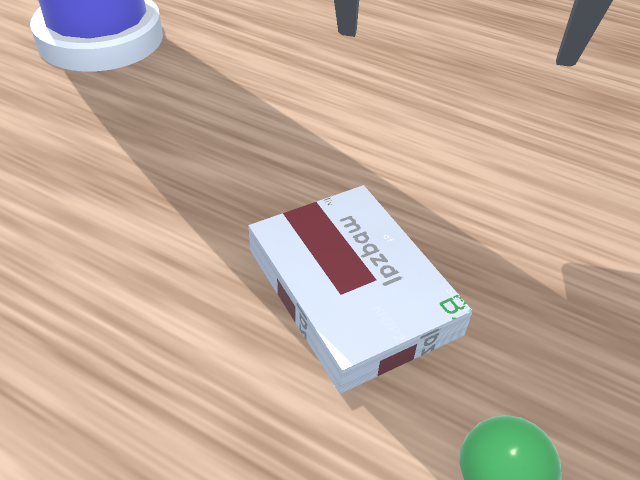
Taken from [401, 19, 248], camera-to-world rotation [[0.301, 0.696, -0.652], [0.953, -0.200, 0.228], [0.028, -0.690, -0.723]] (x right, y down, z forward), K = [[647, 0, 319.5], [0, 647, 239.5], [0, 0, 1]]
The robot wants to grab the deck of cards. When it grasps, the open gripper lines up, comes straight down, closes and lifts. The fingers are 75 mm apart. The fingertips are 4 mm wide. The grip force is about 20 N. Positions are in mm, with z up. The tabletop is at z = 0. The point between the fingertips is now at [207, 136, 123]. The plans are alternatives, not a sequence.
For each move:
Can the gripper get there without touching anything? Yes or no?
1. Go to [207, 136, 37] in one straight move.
Yes
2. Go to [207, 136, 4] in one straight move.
No
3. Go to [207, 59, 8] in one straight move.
No
